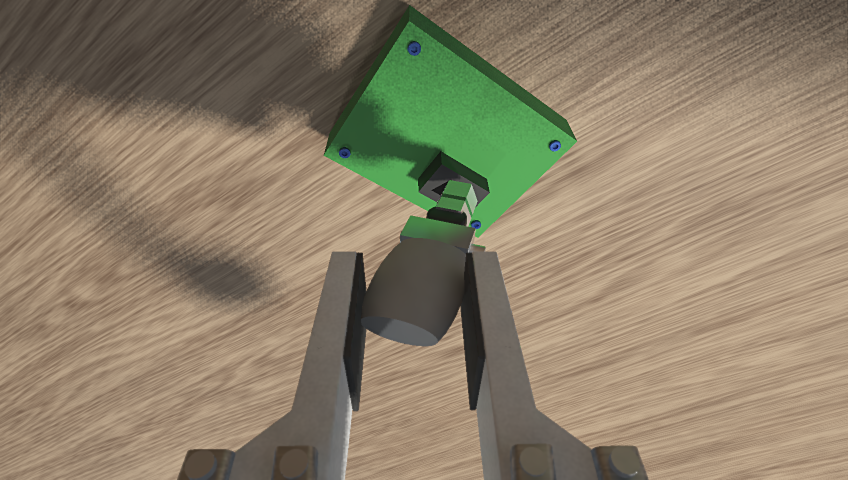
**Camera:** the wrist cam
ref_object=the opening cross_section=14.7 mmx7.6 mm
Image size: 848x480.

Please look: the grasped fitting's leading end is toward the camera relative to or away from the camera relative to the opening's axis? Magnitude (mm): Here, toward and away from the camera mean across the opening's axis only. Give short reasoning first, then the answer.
Leading end at (460, 189), opening at (454, 192)
Gap along the axis ≈ 7.6 mm
Pushed straight in, it lands at (458, 176)
Its miss has a component of 15.4 px toward the camera
Scale that way ≈ 2.33 px/mm
Offset = 15.4 / 2.33 = 6.6 mm
So: toward, 6.6 mm
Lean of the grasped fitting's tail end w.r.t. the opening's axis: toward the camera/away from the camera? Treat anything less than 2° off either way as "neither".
toward
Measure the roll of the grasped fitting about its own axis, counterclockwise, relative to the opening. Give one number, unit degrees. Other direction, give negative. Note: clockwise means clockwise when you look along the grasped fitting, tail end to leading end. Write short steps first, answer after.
Across its leading end, its midline runs from (443, 186) to (477, 192)
Matched to the opening, that would run from (446, 178) to (473, 199)
So it's rolled about 34° counterclockwise
So: +34
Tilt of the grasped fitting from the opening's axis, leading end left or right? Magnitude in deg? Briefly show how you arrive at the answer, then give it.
Leading end at (460, 189)
50 mm back along its center line: (413, 296)
If it were straight, that would be at (474, 306)
The difference has a component of 59.2 px left
At about 3.92 px/mm, that's 59.2 / 3.92 = 15.1 mm
Its tail end leans asin(15.1 / 50) = 18° that way, so its leading end points right
So: right, 18°
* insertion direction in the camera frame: [-0.02, -0.67, 0.74]
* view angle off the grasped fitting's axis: 36°
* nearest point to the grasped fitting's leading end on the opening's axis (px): (455, 205)
